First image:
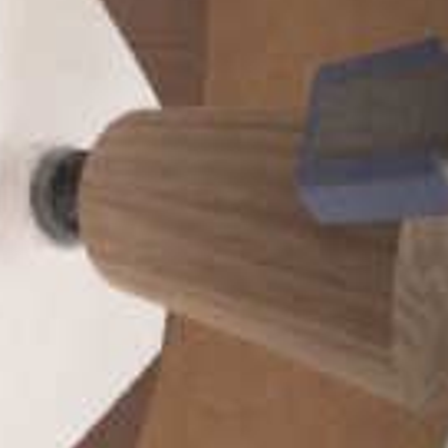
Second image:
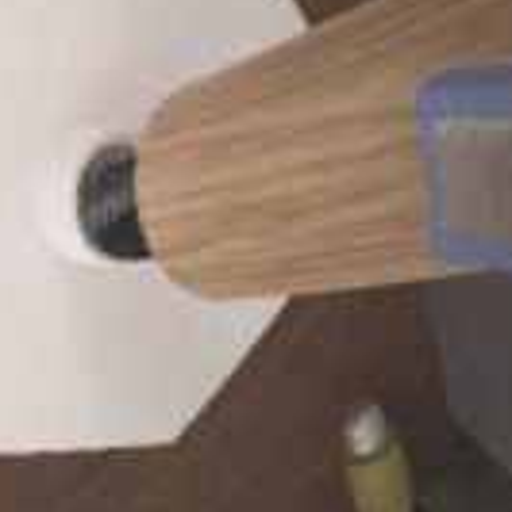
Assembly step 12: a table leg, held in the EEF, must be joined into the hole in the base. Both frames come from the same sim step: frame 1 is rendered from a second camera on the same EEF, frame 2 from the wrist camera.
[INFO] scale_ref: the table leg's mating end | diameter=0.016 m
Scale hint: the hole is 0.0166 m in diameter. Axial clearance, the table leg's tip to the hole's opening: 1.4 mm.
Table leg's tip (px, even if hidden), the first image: [79, 191]
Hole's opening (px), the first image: [66, 196]
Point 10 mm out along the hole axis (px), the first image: [99, 193]
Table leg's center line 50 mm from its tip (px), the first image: [262, 222]
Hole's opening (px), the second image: [122, 196]
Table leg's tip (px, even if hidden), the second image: [124, 212]
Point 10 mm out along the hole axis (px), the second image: [162, 199]
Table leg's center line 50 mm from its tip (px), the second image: [367, 149]
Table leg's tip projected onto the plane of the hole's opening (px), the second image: [118, 211]
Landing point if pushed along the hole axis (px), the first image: [75, 192]
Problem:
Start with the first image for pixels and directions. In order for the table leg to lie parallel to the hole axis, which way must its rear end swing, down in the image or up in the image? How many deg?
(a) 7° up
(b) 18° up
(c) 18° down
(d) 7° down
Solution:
a
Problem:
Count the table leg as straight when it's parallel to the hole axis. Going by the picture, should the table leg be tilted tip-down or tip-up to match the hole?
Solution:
tip-down
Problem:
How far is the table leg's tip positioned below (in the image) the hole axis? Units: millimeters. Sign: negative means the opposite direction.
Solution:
-0.7
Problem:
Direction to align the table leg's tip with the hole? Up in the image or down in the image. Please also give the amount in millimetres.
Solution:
Down, 0.7 mm
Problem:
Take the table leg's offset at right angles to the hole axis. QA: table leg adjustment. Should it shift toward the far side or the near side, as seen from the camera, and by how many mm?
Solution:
Near side, 2.4 mm
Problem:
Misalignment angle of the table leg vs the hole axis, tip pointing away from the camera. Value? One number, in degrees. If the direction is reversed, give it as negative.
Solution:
+8
